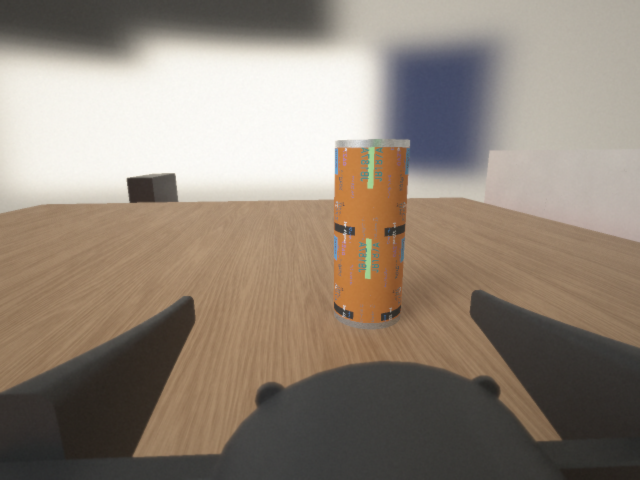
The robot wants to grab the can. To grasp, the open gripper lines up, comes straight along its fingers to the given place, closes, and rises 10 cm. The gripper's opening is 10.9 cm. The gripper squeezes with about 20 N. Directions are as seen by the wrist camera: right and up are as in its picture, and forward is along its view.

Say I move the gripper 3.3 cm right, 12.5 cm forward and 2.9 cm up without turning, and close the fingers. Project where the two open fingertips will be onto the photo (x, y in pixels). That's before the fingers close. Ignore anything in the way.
[299, 237] and [444, 235]

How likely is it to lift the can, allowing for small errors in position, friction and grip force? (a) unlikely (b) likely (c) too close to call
b
